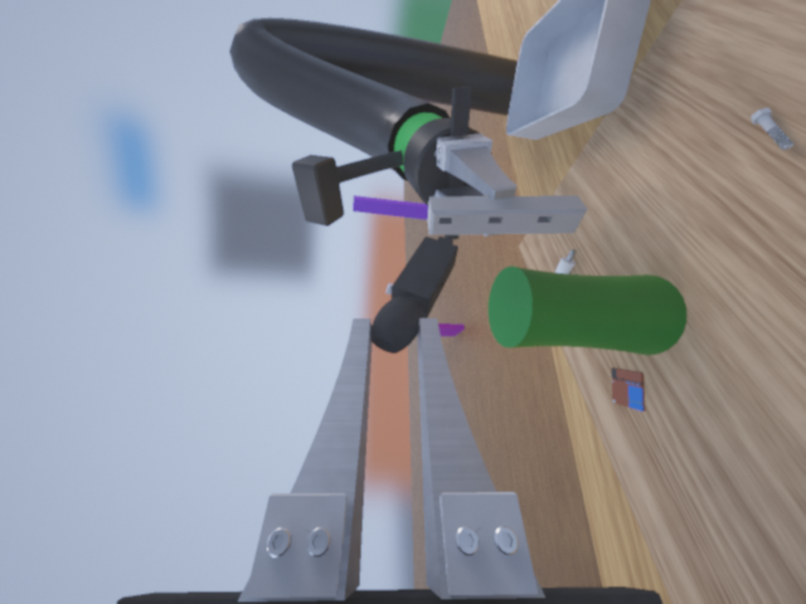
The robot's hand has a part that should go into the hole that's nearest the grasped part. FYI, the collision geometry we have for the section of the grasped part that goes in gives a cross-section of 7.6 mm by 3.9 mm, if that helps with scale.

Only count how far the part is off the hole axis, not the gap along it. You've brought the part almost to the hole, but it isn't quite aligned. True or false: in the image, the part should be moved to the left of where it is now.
False
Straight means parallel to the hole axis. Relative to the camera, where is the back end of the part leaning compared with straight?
Toward the camera
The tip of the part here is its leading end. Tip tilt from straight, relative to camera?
7° away from the camera.
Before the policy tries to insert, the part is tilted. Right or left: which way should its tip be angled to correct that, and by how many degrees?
Left, 25 degrees
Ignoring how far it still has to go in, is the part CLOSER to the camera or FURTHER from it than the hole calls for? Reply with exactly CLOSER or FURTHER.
CLOSER
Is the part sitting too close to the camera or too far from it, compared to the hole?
Too close
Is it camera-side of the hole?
Yes.
